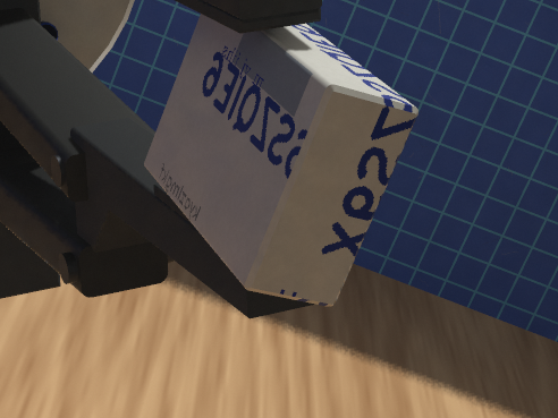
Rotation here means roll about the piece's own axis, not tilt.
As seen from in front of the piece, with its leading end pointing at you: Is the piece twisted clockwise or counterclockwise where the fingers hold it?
clockwise

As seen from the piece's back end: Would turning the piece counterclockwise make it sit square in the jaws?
no

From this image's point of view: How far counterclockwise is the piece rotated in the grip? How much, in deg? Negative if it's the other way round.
-22

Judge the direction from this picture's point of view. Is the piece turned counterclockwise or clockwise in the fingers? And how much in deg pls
clockwise, 22 degrees

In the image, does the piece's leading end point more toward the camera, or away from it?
toward
